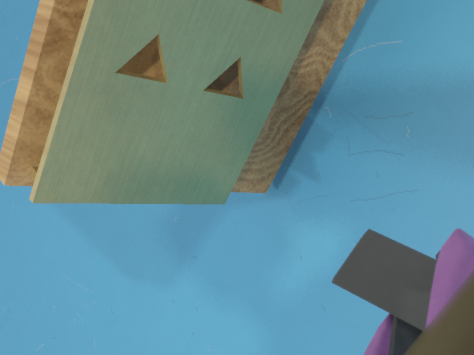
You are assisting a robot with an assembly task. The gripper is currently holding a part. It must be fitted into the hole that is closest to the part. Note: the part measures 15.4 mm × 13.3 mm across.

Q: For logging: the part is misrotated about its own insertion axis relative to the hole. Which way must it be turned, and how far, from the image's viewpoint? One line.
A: counterclockwise 6 degrees
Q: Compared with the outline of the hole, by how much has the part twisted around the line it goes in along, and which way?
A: Clockwise, 6°.
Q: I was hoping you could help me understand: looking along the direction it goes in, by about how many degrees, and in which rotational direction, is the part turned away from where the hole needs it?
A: 6° clockwise
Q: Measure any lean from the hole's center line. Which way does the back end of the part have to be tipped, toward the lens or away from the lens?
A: Away from the lens
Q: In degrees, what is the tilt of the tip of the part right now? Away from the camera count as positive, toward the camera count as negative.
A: +9°
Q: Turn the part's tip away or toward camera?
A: toward
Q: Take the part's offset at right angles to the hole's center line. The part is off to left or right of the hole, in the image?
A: Right
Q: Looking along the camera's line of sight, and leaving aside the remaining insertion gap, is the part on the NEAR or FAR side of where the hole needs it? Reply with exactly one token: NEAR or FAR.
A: NEAR
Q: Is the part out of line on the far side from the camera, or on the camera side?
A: On the camera side, 1.1 mm.
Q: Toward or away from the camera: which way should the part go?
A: Away from the camera
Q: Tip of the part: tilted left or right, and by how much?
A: Left by 17°
